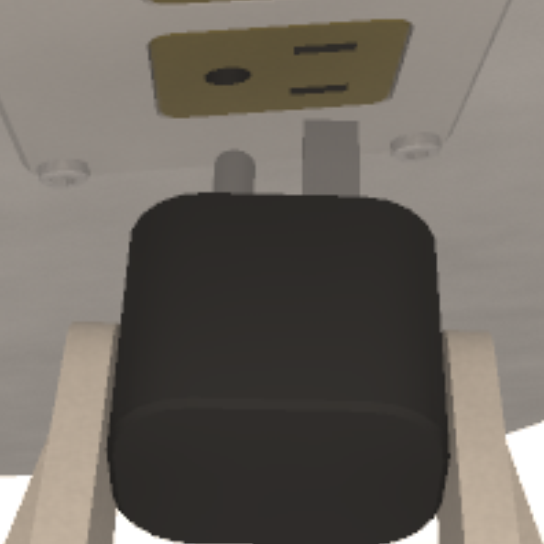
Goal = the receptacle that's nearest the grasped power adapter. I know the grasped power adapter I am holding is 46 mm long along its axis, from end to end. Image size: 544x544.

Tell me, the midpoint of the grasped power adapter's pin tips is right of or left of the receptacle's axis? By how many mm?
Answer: left, 0.2 mm

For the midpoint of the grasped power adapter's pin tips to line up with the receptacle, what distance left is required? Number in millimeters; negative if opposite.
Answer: -0.2

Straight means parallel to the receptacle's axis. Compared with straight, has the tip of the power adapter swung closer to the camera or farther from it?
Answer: farther

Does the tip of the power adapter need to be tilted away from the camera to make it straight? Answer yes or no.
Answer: no

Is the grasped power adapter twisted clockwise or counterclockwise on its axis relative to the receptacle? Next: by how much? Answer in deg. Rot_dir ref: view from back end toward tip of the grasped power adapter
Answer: 0 degrees

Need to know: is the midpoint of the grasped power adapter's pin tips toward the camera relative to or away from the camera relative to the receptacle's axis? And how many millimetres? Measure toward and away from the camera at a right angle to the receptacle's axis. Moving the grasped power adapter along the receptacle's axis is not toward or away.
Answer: away, 3.4 mm

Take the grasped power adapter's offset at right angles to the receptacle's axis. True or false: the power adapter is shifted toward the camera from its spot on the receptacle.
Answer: False

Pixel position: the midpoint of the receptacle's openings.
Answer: (278, 72)

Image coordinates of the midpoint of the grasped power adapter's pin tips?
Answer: (285, 163)

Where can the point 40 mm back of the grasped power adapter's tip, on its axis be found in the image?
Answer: (279, 433)

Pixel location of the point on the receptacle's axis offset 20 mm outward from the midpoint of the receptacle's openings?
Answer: (294, 239)

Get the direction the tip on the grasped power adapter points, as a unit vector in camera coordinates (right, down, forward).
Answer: [0.00, -0.79, 0.62]

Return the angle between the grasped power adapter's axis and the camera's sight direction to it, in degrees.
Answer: 42 degrees

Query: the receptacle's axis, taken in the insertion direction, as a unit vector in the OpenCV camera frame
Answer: [-0.10, -0.99, 0.14]

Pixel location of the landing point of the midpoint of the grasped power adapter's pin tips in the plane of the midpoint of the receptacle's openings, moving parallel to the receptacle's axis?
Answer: (277, 83)

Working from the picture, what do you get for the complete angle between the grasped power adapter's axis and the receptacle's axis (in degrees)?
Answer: 31 degrees
